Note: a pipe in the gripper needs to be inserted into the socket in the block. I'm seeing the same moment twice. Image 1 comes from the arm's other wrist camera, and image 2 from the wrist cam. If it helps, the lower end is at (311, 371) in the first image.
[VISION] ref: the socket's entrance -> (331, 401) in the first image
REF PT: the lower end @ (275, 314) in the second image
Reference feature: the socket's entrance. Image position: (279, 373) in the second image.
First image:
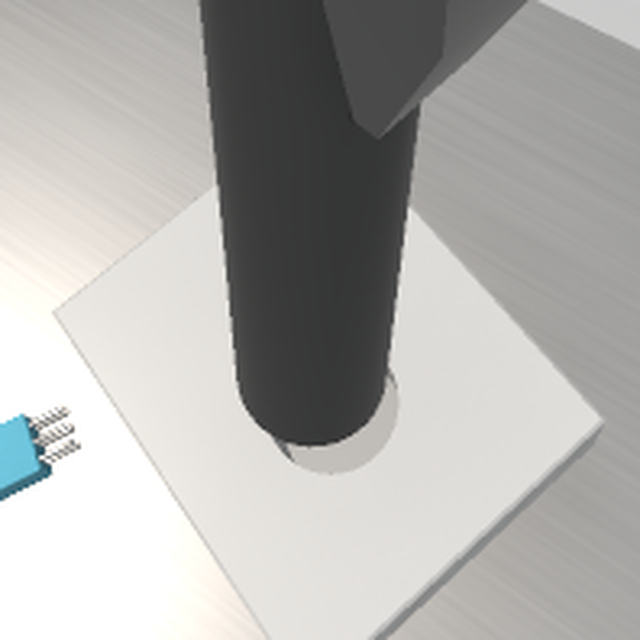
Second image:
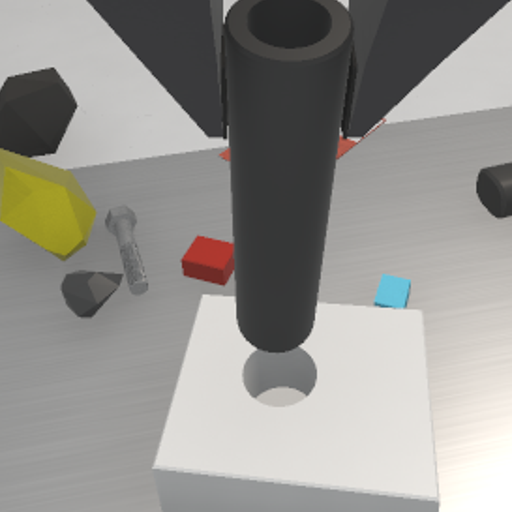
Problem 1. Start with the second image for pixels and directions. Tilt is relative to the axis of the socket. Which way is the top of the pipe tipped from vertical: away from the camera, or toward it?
toward
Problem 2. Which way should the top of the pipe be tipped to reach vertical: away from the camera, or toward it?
away
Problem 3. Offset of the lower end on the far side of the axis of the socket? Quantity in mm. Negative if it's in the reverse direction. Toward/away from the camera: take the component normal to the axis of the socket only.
+0.1
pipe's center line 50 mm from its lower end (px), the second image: (280, 216)
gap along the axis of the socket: 26.3 mm
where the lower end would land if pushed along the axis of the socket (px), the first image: (331, 402)
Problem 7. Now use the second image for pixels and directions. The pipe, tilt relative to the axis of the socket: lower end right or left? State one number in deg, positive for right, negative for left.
-3
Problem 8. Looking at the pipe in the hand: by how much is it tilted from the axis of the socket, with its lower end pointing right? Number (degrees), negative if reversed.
-3
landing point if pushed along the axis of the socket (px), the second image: (279, 372)
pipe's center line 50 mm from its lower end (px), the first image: (313, 194)
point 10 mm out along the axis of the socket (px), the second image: (278, 352)
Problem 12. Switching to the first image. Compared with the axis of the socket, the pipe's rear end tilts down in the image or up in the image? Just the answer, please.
up
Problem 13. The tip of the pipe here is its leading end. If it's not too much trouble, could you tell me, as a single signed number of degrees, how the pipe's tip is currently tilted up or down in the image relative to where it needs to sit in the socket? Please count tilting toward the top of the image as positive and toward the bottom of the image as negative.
-13°
